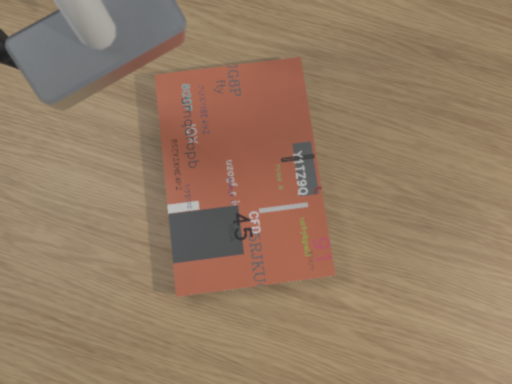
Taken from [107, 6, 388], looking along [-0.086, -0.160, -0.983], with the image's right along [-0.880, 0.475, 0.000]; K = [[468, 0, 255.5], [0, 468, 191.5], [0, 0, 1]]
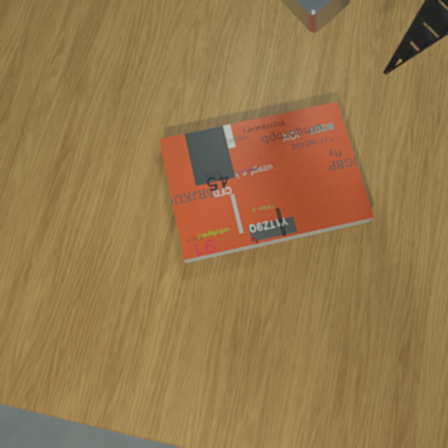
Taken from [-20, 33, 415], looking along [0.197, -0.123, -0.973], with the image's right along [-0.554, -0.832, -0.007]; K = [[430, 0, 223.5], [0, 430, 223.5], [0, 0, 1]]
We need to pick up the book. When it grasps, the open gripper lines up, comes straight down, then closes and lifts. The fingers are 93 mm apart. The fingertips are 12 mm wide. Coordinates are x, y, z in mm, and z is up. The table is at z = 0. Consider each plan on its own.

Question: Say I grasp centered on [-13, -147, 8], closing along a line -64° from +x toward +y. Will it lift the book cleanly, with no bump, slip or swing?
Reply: No.

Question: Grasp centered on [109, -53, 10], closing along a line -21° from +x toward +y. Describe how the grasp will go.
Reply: A finger hits the book on the way in.
